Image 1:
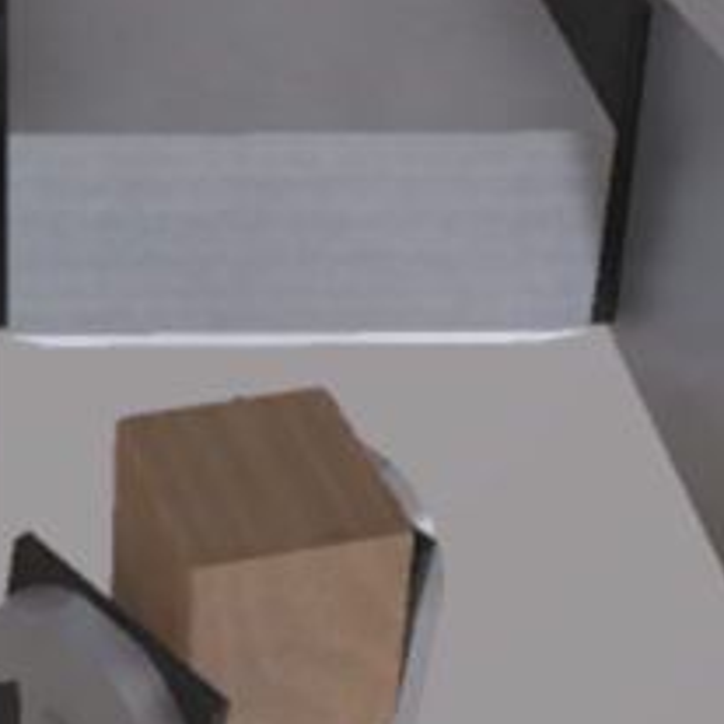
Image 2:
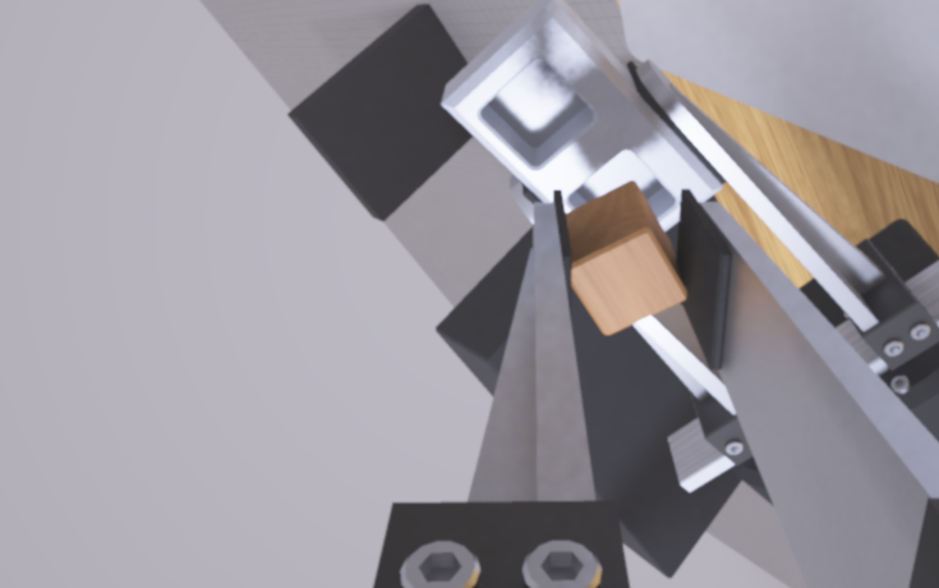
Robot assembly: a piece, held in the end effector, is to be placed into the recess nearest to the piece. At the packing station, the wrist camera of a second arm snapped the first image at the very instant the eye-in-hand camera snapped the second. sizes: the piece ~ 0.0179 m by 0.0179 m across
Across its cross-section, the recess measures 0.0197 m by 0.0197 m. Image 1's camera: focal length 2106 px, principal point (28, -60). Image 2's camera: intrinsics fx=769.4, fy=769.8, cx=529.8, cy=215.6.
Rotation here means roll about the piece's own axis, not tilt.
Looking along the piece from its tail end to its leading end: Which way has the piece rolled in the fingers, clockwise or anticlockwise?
anticlockwise

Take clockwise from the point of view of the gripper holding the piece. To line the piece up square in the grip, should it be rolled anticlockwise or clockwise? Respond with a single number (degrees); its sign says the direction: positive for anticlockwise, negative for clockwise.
-30

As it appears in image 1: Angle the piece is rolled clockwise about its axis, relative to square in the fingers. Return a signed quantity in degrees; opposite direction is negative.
30
